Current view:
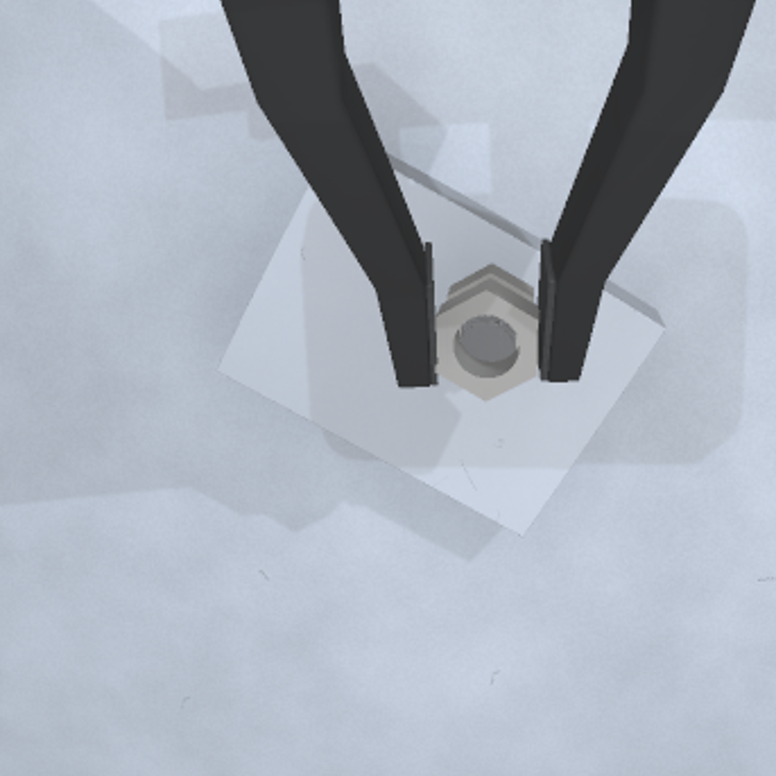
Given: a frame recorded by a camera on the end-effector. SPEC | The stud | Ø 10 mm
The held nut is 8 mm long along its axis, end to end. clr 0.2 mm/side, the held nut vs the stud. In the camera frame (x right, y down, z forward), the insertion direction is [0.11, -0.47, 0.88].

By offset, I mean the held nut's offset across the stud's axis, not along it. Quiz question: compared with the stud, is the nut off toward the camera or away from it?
Toward it
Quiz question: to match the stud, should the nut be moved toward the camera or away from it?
Away from it
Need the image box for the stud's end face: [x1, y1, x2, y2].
[458, 322, 515, 376]
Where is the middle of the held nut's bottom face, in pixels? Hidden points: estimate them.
(490, 331)
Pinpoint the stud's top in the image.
(487, 349)
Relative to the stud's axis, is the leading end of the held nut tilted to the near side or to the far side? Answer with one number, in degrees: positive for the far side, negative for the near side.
0
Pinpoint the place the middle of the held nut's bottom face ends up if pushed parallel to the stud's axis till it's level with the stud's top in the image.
(490, 328)
